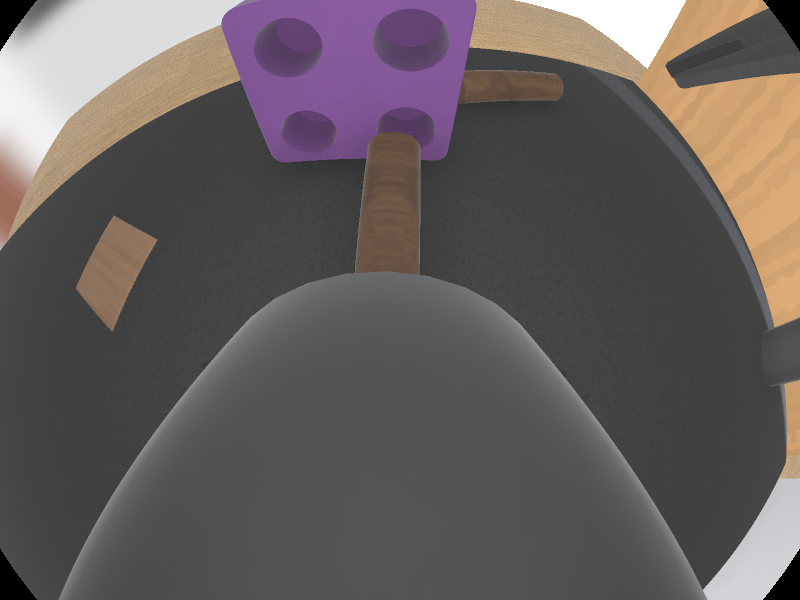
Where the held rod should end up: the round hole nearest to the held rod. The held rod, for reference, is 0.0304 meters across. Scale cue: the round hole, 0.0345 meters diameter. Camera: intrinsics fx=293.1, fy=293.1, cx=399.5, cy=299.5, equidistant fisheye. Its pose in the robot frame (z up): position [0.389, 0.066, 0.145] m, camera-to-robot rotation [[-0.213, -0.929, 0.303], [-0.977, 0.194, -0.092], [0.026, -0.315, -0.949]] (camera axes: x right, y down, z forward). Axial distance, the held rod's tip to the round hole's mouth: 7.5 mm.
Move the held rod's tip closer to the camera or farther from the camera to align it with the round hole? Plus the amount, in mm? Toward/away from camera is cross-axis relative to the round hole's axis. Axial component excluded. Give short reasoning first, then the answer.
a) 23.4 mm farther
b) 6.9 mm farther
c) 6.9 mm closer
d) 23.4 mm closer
Tip at (394, 147), round hole at (406, 130)
Gap along the axis ≈ 7.5 mm
Pushed straight in, it lands at (394, 139)
Its miss has a component of 8.6 px farther from the camera
Scale that way ≈ 1.25 px/mm
Offset = 8.6 / 1.25 = 6.9 mm
So: c
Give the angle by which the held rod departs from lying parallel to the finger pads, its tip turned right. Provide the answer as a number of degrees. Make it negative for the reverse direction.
+1
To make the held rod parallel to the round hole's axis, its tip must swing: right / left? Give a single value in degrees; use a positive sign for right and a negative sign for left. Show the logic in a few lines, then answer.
Tip at (394, 147)
50 mm back along its center line: (389, 220)
If it were straight, that would be at (391, 215)
The difference has a component of 1.6 px left
At about 2.03 px/mm, that's 1.6 / 2.03 = 0.8 mm
Its tail end leans asin(0.8 / 50) = 1° that way, so its tip points right
So: -1
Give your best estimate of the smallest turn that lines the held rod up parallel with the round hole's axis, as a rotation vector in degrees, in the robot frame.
[1, 6, 1]
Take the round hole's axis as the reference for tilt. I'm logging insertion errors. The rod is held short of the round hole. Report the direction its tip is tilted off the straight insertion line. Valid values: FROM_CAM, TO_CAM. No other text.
TO_CAM
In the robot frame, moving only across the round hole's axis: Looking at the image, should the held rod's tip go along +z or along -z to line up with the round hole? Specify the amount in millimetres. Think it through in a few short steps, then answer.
Move right ≈ 6.5 mm, along [-0.23, -0.97, 0.01]
Move farther from the camera ≈ -6.8 mm, along [0.00, -0.01, -1.00]
z: 6.5 × 0.01 + -6.8 × -1.0 = 6.9 mm
So: 6.9 mm +z
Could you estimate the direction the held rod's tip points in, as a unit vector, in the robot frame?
[0.96, -0.24, 0.10]
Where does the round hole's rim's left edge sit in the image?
(376, 130)
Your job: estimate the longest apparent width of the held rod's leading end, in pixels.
45
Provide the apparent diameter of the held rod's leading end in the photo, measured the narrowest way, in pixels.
29
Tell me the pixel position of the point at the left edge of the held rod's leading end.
(371, 146)
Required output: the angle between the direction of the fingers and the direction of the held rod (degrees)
56
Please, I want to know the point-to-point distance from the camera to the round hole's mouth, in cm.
17.9 cm
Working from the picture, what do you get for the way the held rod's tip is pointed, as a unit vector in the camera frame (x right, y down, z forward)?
[0.04, -0.98, 0.22]
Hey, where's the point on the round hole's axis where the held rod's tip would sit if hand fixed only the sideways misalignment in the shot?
(405, 138)
